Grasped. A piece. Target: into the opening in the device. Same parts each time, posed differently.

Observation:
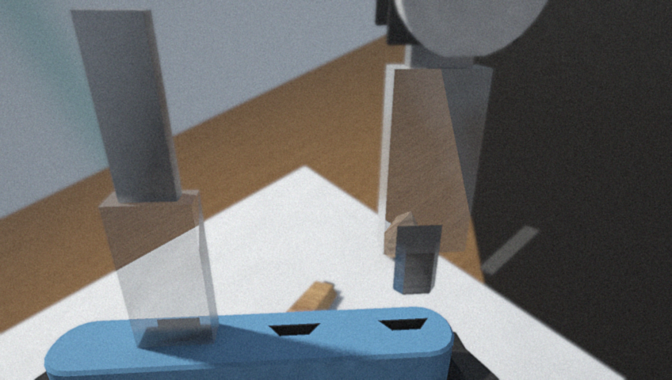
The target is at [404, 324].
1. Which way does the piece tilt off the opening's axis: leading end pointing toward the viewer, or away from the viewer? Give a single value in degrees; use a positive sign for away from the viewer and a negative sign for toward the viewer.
-2.7
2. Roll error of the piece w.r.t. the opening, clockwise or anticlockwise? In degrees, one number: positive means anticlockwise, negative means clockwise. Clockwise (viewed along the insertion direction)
0.8
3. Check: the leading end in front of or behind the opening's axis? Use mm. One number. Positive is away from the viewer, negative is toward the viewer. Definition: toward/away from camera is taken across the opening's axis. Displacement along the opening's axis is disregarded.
-3

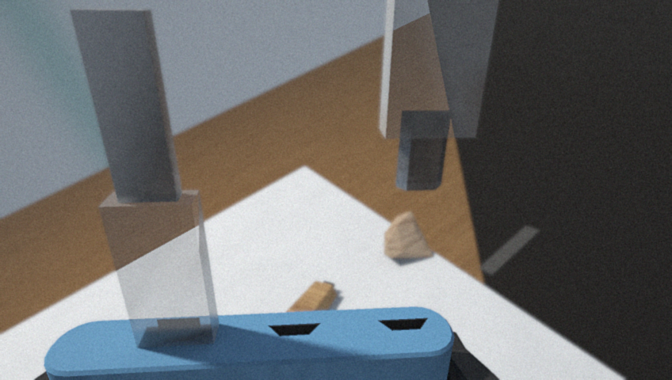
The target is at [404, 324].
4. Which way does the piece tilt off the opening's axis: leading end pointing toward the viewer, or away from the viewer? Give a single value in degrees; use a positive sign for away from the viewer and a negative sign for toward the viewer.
0.0
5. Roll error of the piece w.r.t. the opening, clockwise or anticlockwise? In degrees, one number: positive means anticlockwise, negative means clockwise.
0.0
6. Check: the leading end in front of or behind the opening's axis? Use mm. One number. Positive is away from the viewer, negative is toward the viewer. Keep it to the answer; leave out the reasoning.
0

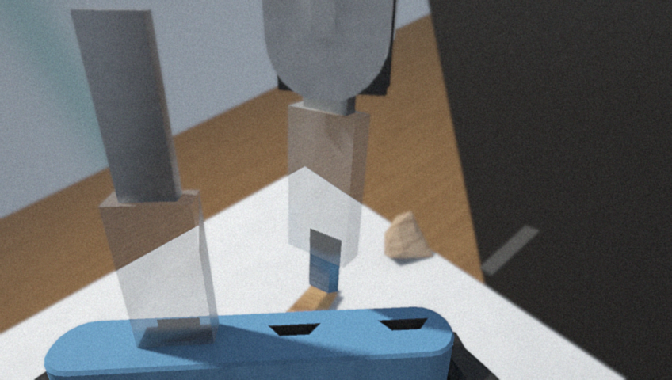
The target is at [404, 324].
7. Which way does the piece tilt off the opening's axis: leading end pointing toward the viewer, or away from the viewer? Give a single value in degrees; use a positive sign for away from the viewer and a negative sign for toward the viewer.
-0.4
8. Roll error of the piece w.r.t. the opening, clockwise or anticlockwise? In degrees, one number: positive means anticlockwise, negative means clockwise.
-37.4
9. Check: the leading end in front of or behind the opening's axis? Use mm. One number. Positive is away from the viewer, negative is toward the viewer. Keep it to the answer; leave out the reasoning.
7

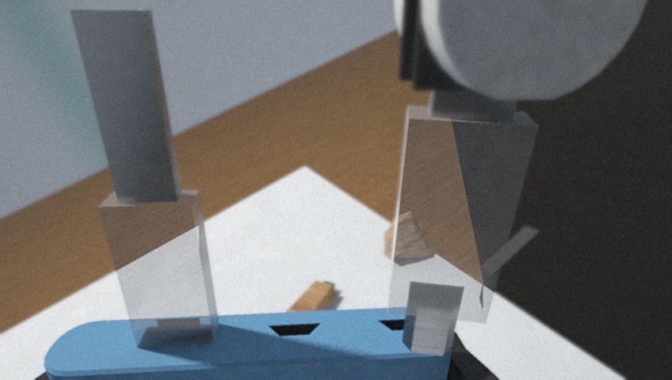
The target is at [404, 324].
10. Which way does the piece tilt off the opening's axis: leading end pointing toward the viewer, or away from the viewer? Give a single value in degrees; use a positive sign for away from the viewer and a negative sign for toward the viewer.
2.2
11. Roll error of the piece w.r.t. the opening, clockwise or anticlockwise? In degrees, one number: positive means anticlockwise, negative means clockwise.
-11.9
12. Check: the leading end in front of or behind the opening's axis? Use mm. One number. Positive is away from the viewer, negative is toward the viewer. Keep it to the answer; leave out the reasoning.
-12

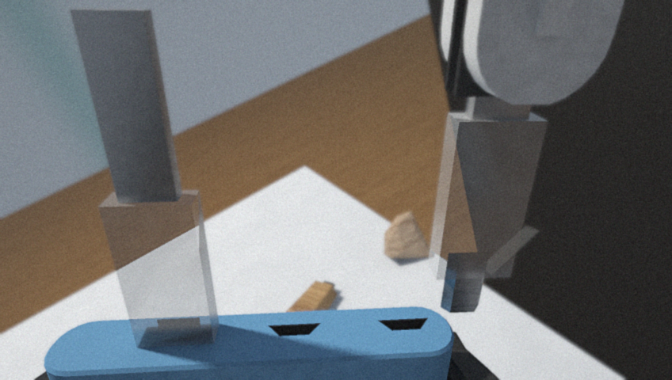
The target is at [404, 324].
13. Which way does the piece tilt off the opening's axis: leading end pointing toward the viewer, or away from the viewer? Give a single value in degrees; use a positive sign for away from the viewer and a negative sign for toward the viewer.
-0.3
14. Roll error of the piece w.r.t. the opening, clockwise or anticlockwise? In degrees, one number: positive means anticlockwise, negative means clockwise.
0.0
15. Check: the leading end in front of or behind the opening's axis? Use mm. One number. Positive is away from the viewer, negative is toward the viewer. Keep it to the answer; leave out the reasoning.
4

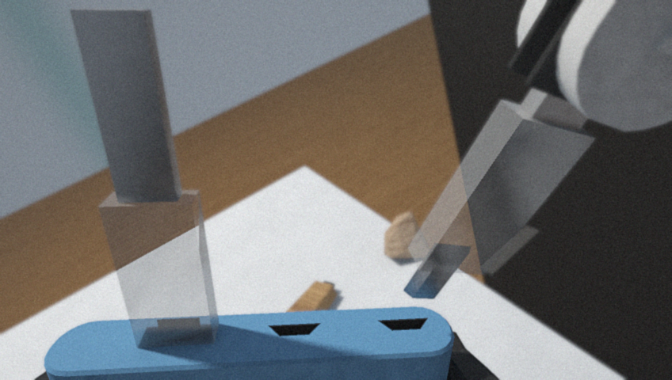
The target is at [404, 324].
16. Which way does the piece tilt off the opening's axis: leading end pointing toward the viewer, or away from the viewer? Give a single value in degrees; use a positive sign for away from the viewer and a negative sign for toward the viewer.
4.4
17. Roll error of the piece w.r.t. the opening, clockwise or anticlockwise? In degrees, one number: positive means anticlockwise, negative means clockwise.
11.0

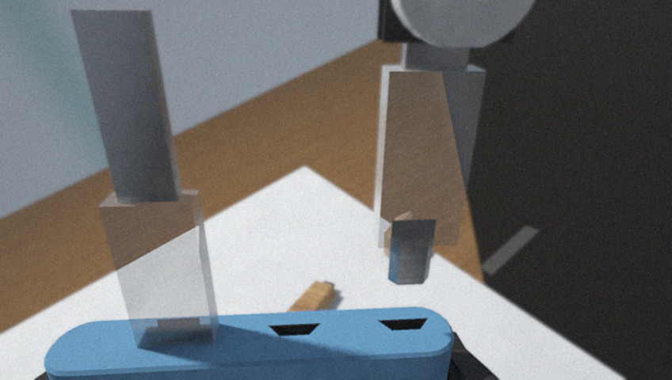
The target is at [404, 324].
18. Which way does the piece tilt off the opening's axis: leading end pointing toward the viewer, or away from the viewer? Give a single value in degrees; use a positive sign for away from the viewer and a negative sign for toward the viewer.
0.2
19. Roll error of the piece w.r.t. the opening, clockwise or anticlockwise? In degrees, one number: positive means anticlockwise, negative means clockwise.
0.0
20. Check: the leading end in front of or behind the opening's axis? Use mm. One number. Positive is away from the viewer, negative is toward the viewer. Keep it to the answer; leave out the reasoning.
0

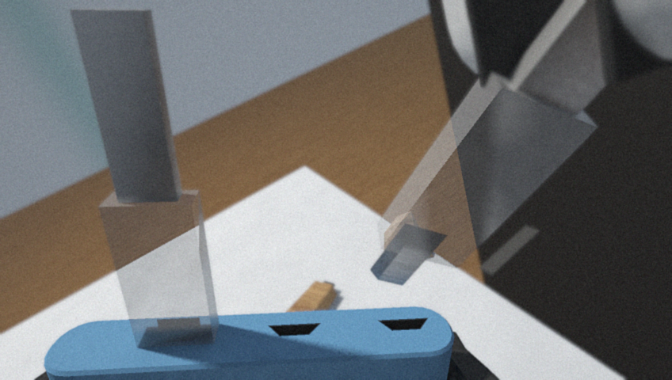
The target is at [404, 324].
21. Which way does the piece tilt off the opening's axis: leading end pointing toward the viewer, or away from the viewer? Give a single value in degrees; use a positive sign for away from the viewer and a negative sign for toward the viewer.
11.2
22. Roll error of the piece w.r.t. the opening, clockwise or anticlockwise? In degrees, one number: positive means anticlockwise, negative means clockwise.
0.0
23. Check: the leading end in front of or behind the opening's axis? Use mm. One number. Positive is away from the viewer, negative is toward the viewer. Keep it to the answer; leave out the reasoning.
-4
